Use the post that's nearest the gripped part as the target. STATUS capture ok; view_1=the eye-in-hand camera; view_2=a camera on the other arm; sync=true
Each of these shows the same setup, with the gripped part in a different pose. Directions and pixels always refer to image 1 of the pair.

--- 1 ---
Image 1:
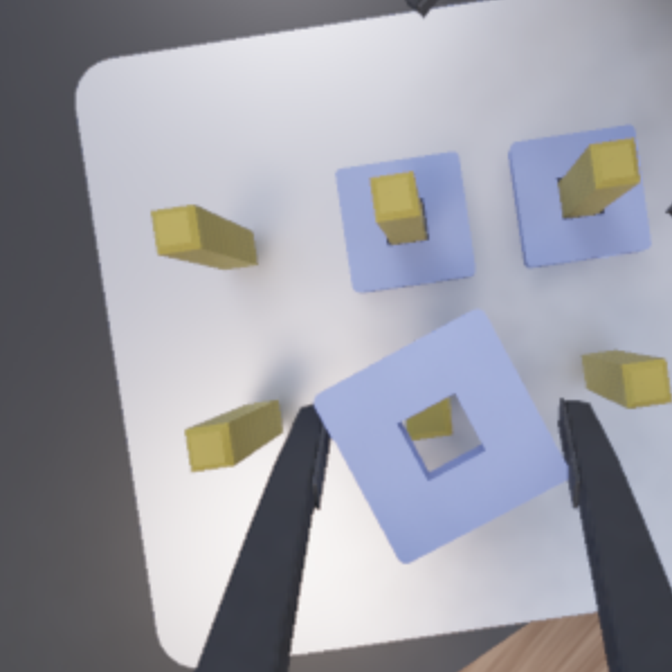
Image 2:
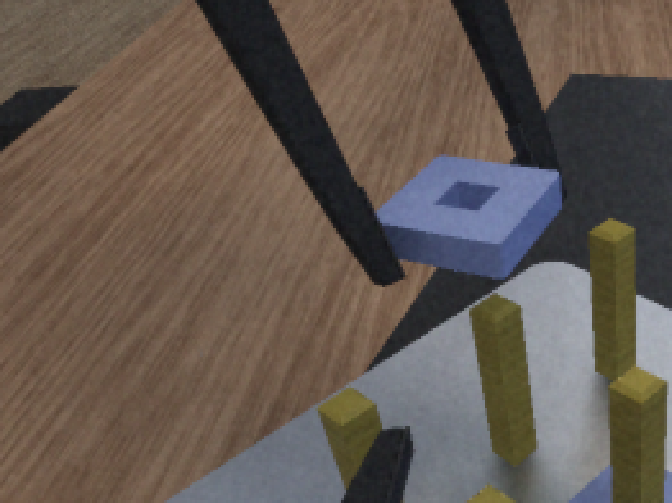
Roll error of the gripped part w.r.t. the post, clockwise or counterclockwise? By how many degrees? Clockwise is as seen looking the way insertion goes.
Counterclockwise, 20°
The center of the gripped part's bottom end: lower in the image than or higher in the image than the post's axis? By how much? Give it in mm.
Higher, 0.2 mm
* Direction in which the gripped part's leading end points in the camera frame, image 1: [0.01, -0.02, 1.00]

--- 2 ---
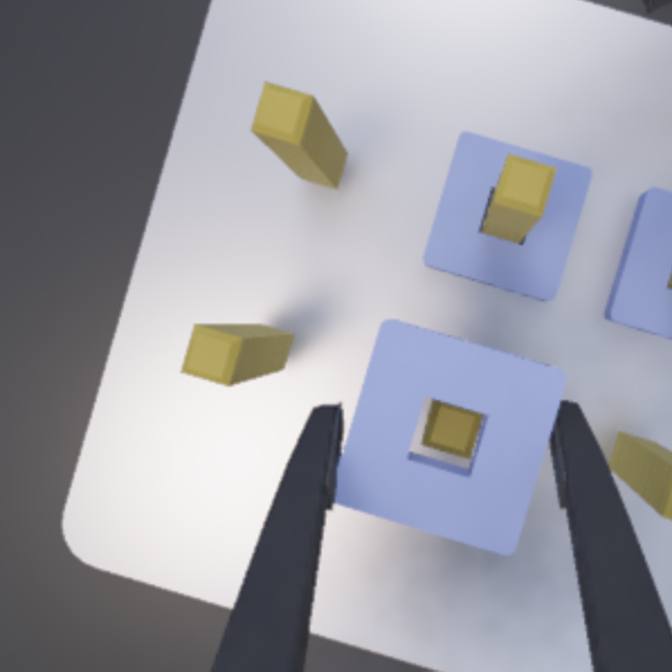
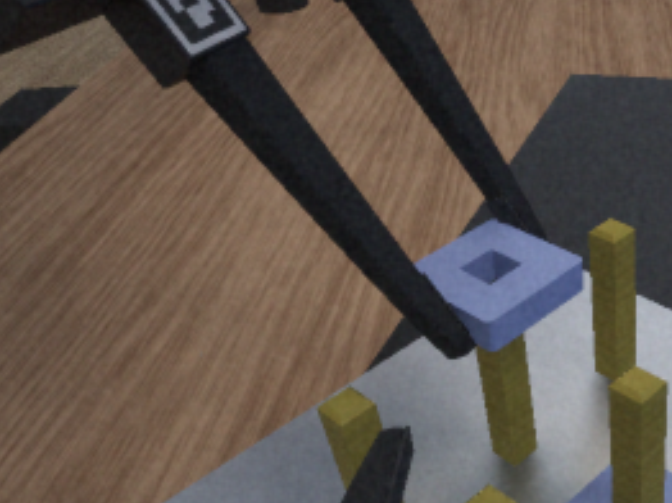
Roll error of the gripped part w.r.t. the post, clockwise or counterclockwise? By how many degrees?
0°
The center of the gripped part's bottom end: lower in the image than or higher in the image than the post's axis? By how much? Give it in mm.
0.0 mm
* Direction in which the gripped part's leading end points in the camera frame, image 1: [0.01, -0.02, 1.00]
